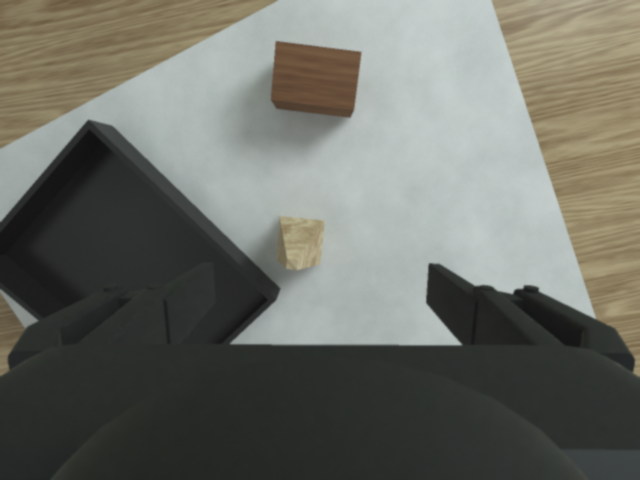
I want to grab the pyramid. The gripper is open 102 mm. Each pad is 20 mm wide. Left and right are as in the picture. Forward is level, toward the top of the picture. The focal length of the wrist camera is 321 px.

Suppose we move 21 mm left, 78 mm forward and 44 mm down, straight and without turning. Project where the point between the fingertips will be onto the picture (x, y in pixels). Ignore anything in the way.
(284, 126)

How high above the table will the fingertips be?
40 mm

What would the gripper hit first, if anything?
Nothing
